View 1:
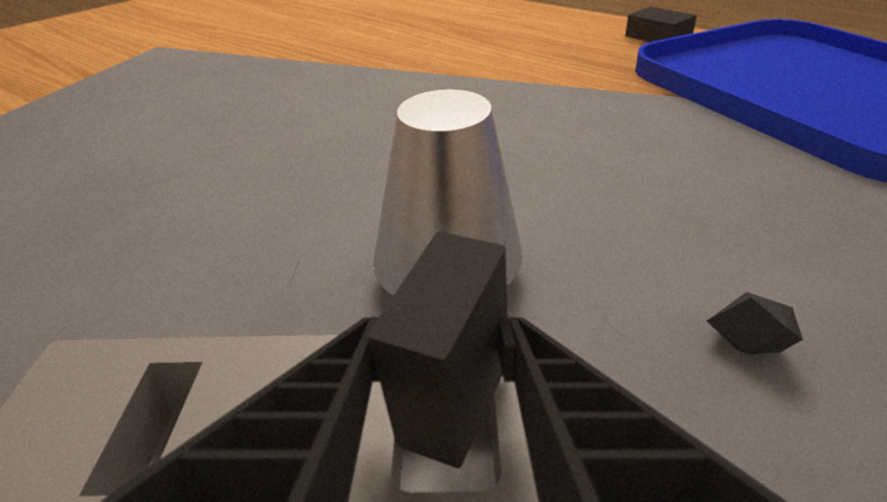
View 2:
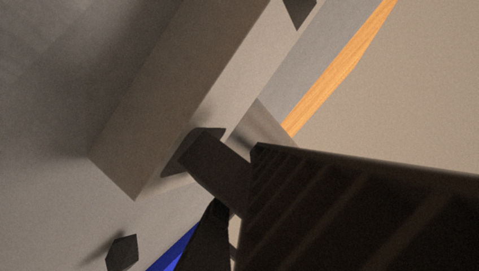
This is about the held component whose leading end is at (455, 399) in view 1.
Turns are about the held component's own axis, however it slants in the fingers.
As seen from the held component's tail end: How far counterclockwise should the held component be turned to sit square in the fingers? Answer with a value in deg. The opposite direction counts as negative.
24
